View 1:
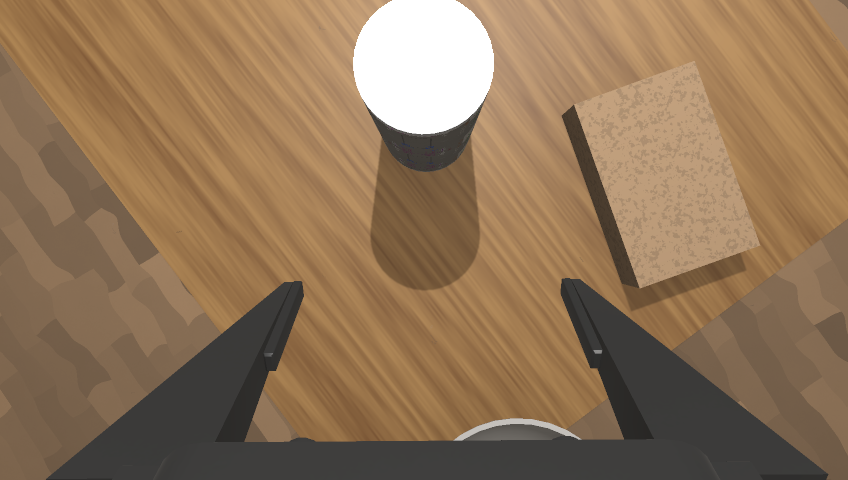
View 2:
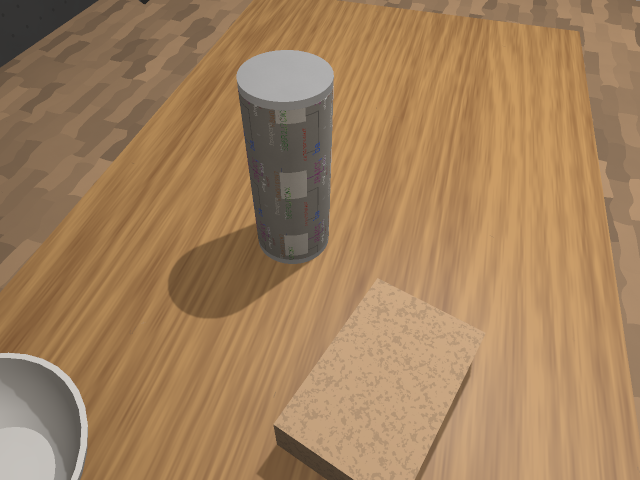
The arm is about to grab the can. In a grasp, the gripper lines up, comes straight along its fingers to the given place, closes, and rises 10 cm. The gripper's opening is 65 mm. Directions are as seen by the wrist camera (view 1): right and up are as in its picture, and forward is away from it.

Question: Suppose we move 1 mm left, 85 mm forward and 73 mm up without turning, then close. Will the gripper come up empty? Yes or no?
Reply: No
